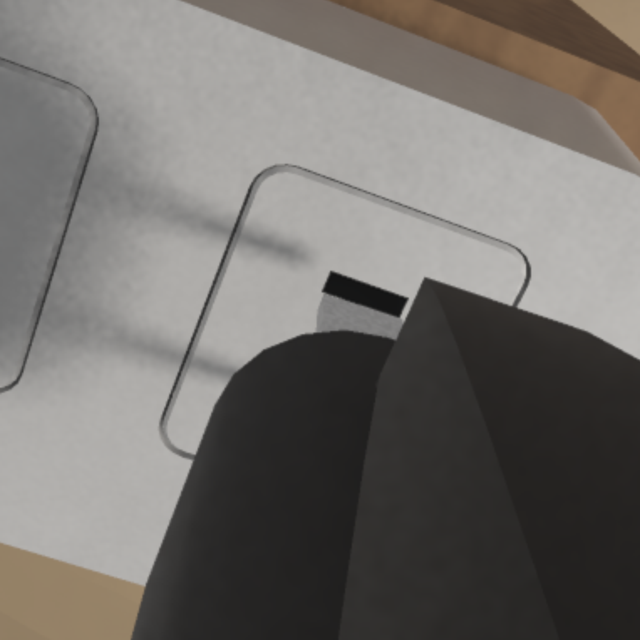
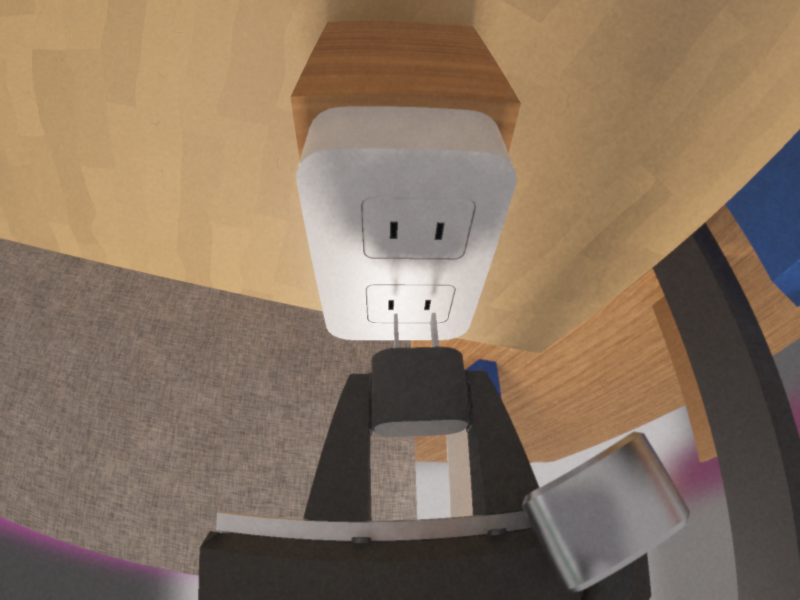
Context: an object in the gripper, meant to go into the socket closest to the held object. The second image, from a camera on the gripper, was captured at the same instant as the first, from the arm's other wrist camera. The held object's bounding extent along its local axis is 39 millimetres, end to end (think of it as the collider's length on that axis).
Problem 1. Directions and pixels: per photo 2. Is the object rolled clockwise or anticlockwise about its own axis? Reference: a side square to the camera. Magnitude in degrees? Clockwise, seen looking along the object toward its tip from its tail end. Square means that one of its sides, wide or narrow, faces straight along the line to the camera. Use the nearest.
4.9° clockwise
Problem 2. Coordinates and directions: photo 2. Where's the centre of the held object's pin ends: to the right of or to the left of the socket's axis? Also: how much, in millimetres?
2 mm right
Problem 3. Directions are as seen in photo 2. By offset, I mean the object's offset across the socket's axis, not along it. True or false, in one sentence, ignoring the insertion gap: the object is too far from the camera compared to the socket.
False, it is not too far from the camera.
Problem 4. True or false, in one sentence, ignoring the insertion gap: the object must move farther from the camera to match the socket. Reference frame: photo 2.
True, it must move farther from the camera.
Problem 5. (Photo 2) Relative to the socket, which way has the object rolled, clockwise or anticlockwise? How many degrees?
0.9° anticlockwise
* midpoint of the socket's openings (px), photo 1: (337,355)
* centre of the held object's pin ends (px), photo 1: (331,378)
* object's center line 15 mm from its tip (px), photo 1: (326,521)
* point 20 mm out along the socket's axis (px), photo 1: (329,537)
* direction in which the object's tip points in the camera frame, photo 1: [0.00, -0.33, 0.95]
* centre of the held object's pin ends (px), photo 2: (414,317)
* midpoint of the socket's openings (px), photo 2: (409,305)
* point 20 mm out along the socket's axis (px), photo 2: (411,356)
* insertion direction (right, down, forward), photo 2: [-0.02, -0.82, 0.57]
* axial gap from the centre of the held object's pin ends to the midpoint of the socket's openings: 6 mm
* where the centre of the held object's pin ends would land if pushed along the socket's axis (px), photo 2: (413,303)
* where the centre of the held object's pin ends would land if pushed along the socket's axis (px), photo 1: (333,338)
